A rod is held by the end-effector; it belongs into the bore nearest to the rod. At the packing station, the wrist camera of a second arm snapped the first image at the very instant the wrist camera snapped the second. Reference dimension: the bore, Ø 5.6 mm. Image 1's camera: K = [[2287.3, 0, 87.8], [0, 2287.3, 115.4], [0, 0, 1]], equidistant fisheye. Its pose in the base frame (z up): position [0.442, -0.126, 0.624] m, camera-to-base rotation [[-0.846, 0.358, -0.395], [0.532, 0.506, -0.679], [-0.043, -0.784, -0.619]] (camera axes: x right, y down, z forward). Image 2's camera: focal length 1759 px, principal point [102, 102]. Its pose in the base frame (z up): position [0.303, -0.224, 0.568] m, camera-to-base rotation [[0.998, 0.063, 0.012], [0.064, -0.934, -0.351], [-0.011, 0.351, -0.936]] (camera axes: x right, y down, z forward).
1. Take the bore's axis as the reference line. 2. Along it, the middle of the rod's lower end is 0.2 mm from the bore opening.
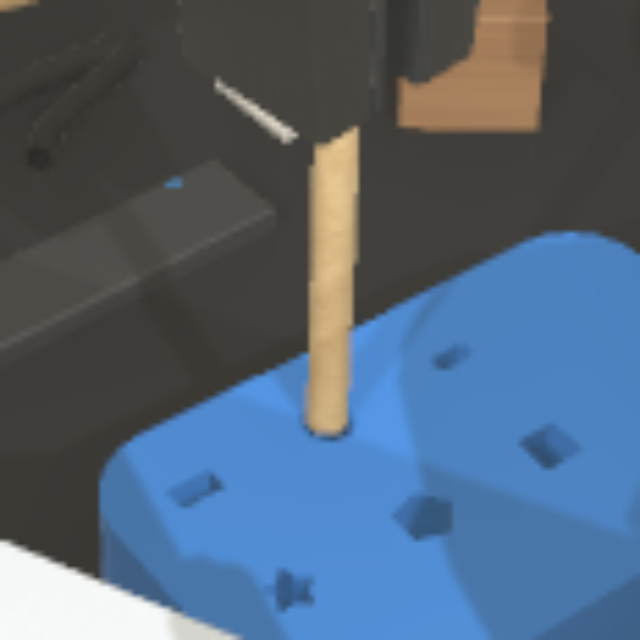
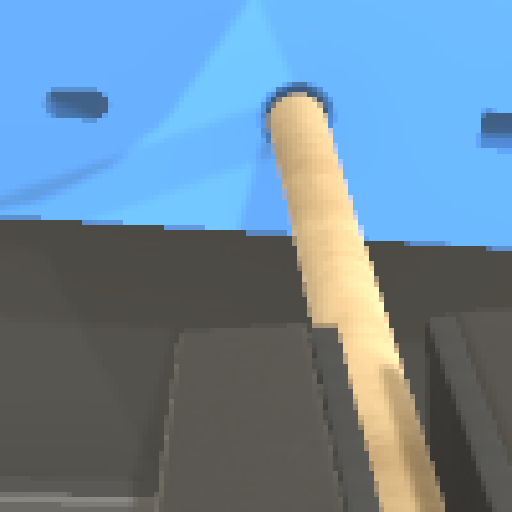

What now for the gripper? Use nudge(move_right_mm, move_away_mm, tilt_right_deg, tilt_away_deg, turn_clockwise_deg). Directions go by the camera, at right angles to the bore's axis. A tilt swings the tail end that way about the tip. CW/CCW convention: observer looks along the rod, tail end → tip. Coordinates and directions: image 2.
nudge(0.0, -0.2, 0, 0, 0)
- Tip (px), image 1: [327, 419]
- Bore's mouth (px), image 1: [328, 421]
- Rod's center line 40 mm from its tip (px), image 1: [335, 166]
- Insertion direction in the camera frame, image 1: [0.04, 0.78, 0.62]
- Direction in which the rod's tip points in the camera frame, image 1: [0.05, 0.78, 0.62]
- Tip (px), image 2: [296, 121]
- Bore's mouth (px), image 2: [296, 118]
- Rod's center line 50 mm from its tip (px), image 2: [374, 415]
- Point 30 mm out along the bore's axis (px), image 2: [335, 267]
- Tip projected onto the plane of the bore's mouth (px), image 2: [296, 120]
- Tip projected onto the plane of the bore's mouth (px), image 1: [326, 420]
